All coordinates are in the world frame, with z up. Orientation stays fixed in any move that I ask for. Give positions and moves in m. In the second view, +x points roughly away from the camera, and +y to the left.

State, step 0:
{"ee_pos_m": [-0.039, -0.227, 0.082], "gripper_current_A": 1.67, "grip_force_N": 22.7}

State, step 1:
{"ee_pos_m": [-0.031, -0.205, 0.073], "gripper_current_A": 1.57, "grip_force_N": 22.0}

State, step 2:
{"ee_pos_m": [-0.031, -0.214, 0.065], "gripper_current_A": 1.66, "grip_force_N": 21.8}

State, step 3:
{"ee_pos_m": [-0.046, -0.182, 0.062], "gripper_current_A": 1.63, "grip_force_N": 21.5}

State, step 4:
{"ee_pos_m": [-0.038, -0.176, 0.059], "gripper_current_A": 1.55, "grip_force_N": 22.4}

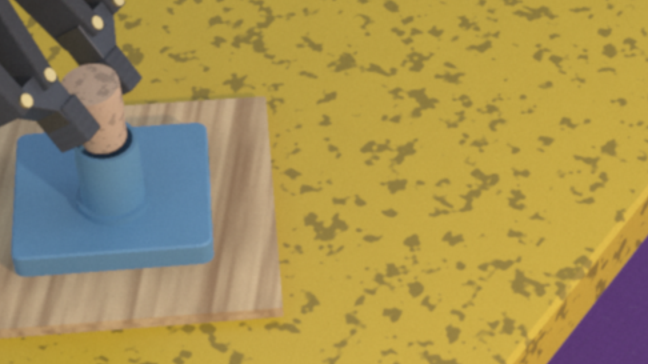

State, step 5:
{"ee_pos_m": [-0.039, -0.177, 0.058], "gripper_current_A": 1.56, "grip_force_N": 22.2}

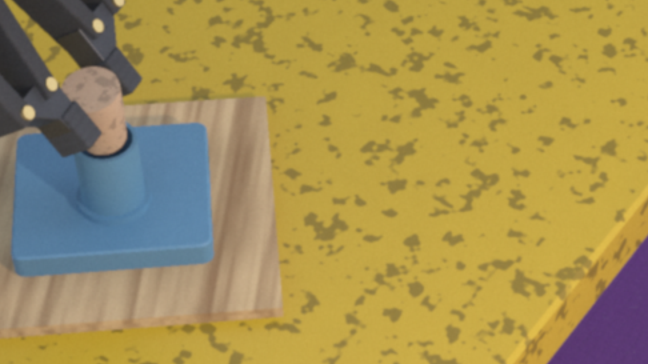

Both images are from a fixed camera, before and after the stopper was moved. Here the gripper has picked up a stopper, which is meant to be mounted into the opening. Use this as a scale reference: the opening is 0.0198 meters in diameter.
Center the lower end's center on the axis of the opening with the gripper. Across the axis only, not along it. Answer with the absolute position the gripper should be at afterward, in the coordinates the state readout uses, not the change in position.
[-0.039, -0.177, 0.058]
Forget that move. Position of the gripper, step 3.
[-0.046, -0.182, 0.062]
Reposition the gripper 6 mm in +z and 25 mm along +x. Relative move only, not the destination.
[0.025, 0.000, 0.006]
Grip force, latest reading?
22.2 N
